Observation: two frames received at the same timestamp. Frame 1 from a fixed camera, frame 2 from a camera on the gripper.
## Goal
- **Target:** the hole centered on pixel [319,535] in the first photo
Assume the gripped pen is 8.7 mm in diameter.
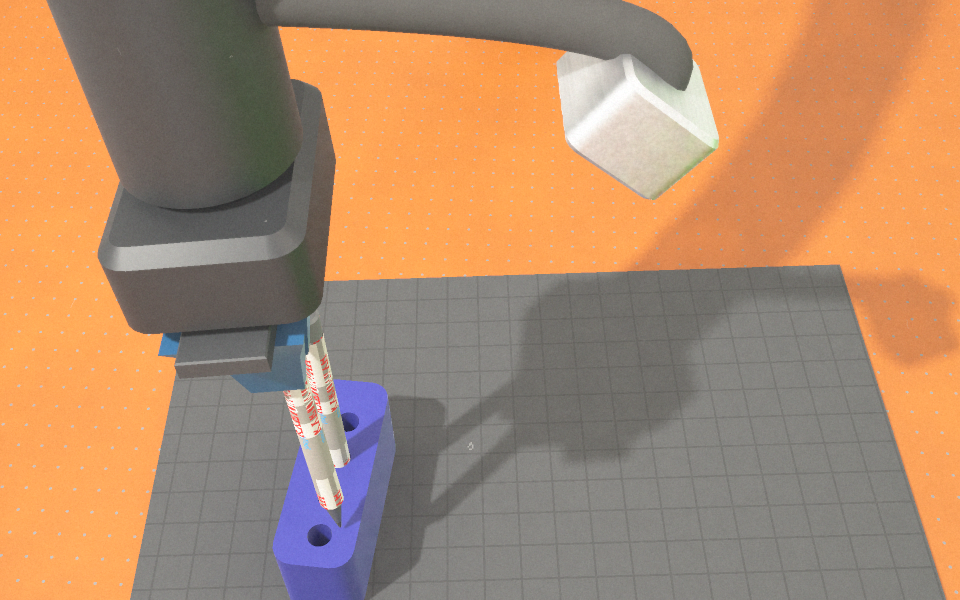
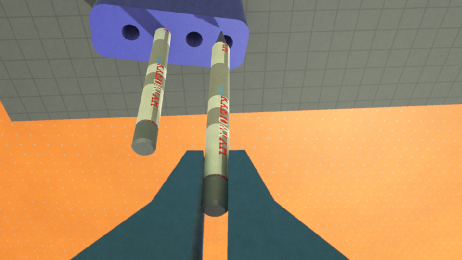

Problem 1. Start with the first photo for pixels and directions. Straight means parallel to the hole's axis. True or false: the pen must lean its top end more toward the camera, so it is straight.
True
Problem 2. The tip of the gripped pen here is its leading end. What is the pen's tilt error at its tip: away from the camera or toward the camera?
The tip is off by 5° toward the camera.
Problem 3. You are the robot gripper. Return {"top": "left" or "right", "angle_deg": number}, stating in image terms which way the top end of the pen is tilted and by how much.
{"top": "left", "angle_deg": 2}
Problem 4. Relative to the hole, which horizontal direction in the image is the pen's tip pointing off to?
Right
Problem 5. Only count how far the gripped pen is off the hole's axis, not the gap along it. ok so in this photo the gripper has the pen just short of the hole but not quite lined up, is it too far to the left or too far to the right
too far to the right
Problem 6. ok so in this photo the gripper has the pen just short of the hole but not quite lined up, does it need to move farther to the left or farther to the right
farther to the left
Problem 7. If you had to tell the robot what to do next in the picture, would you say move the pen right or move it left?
I'd say move it left.
